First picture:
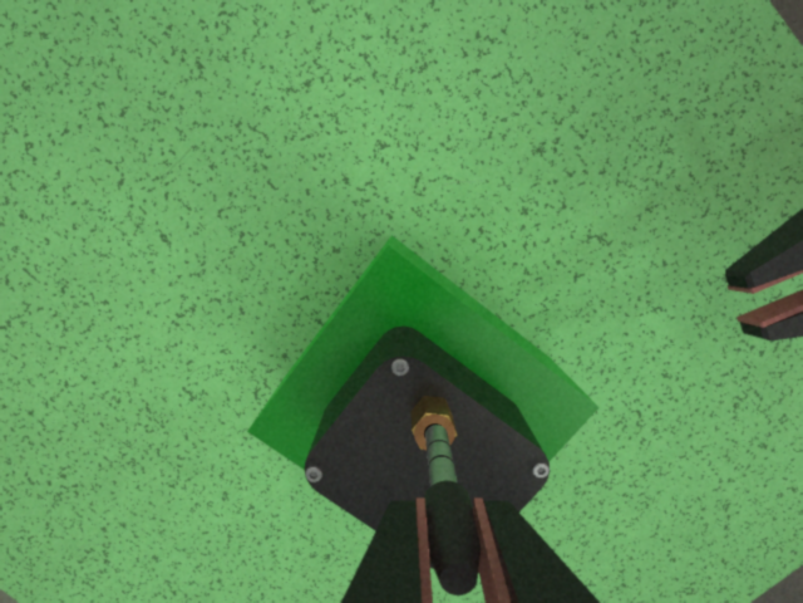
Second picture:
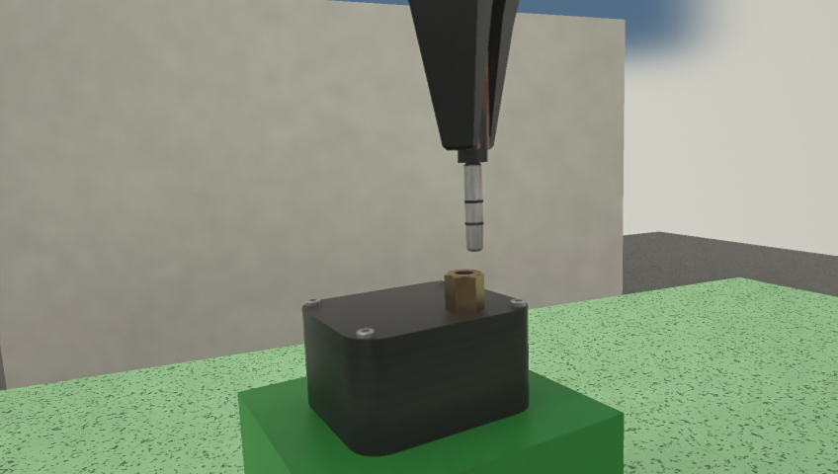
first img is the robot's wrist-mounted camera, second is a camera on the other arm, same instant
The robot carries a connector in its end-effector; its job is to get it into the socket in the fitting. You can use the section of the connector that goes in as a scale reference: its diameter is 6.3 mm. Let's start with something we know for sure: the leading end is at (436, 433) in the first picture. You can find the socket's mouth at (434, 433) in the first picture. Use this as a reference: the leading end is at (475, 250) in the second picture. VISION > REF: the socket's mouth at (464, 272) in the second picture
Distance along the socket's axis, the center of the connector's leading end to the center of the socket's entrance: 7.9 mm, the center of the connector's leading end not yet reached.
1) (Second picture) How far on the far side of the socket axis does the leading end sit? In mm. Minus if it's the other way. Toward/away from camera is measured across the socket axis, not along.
-1.1
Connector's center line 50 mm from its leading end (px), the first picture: (457, 574)
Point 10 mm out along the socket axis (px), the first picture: (437, 450)
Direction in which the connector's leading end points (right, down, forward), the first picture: [0.00, -0.20, 0.98]
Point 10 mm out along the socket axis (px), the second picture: (463, 244)
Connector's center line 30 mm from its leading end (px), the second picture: (472, 162)
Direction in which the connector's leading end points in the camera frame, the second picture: [0.04, 0.99, 0.14]
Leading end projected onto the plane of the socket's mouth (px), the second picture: (475, 273)
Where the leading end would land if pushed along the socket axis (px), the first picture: (434, 420)

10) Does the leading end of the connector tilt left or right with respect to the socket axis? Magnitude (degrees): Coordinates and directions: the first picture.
0.0 degrees
